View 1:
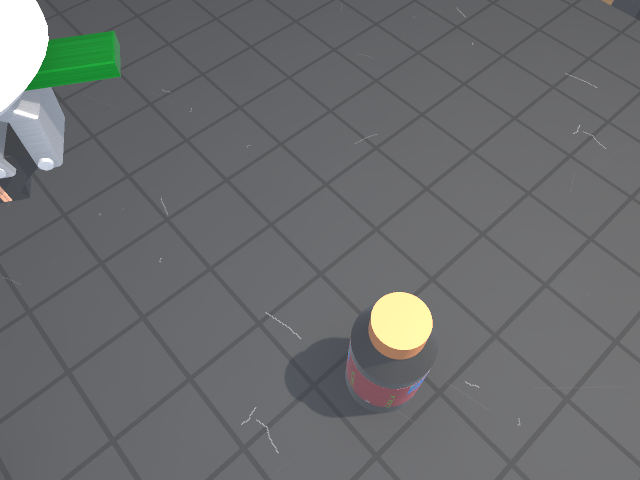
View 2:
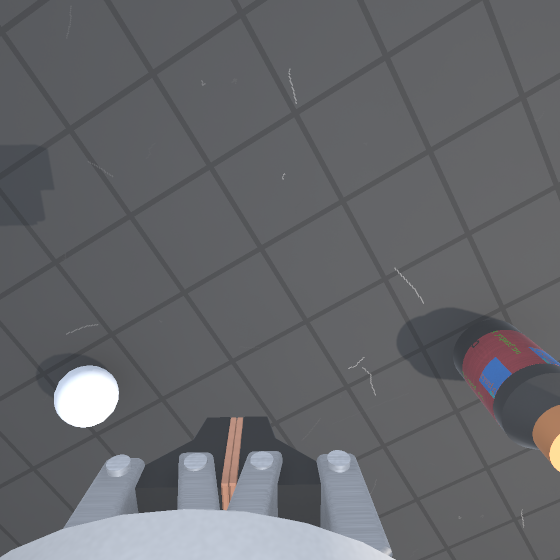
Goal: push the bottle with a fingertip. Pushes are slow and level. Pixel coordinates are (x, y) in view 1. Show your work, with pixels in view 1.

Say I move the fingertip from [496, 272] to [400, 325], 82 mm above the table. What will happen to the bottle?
Center of mass: [388, 355]
The push is 82 mm up, and the edge of the base is 22 mm past the center of mass.
Tipping takes table friction over about 0.3, and most tables have more.
Answer: It starts to tip over.
